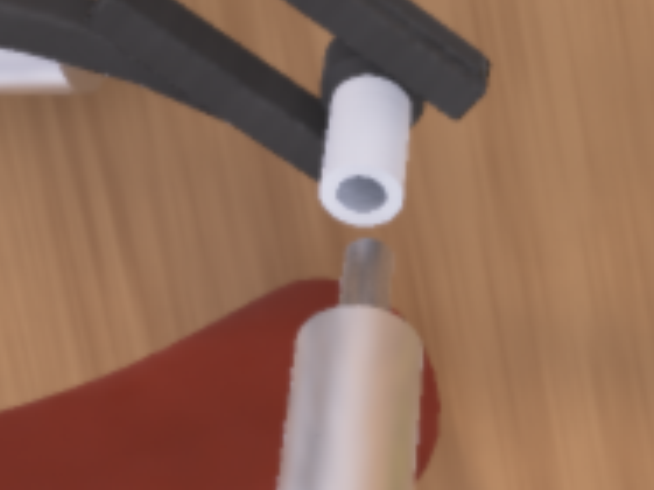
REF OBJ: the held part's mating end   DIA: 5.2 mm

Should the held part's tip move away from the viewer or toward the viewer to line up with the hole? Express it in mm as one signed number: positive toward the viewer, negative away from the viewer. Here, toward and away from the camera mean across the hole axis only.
1.1
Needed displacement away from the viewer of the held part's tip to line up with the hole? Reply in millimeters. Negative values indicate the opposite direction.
-1.1
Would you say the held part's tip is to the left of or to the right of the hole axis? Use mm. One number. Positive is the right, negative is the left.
1.5
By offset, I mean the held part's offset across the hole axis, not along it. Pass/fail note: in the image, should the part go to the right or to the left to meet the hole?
To the left
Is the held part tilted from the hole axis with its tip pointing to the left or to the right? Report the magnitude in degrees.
0 degrees
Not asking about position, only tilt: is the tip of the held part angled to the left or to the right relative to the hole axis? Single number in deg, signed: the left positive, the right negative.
0
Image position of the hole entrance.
(361, 195)
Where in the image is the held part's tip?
(369, 255)
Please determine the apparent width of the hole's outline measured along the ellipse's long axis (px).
51
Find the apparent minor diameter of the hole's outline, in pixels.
37
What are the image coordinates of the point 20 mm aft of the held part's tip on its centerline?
(355, 395)
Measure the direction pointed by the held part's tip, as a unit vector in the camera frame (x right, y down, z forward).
[-0.05, -0.75, 0.66]
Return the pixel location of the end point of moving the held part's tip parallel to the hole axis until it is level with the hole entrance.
(374, 204)
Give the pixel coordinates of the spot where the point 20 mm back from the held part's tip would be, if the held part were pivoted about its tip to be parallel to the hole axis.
(354, 395)
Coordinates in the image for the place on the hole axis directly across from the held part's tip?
(355, 246)
